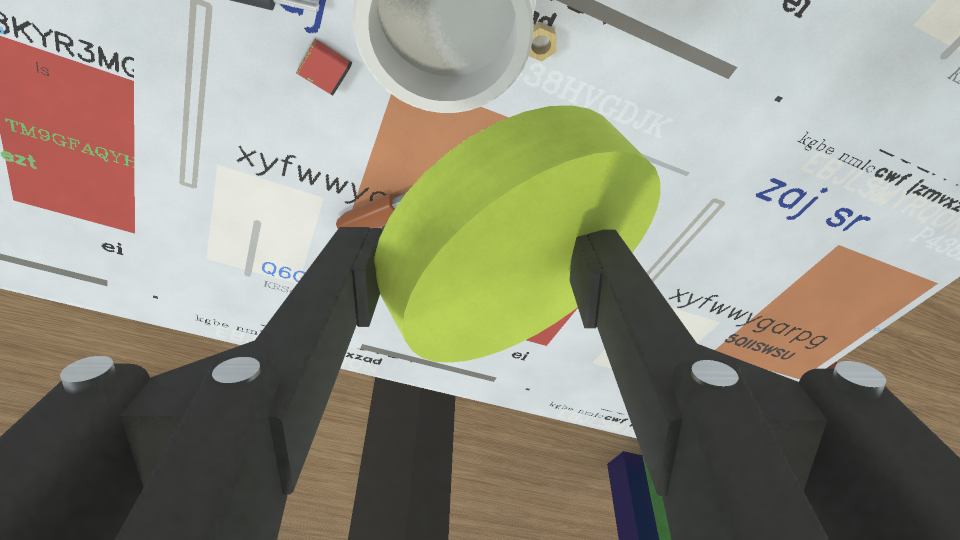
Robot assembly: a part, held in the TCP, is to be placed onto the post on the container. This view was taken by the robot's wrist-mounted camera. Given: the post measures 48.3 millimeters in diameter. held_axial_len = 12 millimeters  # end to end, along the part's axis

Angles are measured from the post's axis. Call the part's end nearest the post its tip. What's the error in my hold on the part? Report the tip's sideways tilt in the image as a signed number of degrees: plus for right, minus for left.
-31°
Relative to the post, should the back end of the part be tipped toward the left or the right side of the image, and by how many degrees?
Toward the left side, 31 degrees
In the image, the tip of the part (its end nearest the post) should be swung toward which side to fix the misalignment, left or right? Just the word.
right
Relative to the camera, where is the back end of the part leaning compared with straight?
Away from the camera
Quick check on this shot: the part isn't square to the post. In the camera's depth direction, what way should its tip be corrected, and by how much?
Away from the camera, 9°
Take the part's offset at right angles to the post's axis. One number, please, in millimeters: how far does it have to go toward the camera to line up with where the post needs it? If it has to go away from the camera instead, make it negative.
+6.2 mm
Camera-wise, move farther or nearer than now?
Nearer
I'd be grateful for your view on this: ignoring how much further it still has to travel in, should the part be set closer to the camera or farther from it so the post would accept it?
closer
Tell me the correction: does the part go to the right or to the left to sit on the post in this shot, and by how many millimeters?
To the left, 15.6 millimeters
